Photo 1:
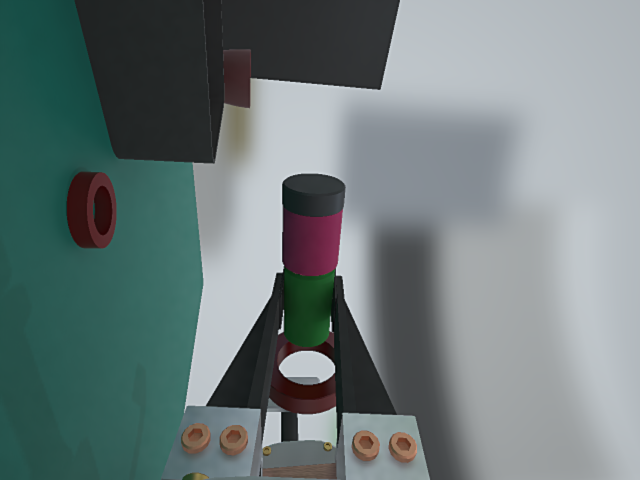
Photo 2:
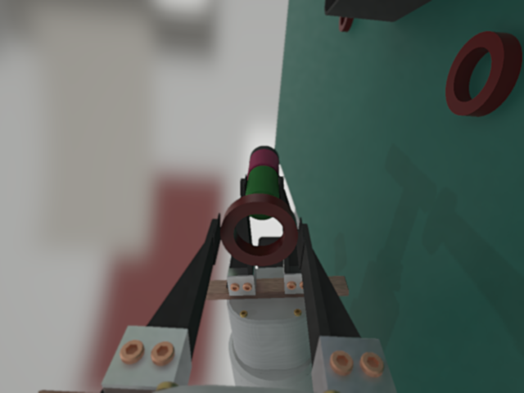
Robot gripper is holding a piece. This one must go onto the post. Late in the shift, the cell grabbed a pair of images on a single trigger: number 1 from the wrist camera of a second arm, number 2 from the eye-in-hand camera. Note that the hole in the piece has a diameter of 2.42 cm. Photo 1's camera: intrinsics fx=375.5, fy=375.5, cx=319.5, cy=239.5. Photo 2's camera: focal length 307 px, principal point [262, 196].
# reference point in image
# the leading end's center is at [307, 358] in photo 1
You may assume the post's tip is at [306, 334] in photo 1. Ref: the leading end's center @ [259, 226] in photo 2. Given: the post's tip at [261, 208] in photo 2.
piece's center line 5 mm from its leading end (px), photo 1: [307, 367]
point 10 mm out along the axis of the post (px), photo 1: [305, 352]
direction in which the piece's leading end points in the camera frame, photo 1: [0.04, -0.86, -0.51]
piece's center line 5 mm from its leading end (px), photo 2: [259, 231]
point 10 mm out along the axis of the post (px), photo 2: [261, 219]
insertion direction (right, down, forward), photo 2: [0.03, -0.50, 0.87]
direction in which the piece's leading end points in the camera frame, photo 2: [0.05, -0.47, 0.88]
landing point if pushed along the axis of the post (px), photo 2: [260, 218]
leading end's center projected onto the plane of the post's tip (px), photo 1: [308, 345]

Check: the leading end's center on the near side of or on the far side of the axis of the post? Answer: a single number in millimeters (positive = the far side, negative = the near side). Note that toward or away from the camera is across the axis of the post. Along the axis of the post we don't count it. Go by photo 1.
-6

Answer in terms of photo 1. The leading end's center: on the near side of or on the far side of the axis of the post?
near side

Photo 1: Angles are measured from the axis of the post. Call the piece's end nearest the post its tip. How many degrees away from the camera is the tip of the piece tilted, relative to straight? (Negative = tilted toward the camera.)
-2°
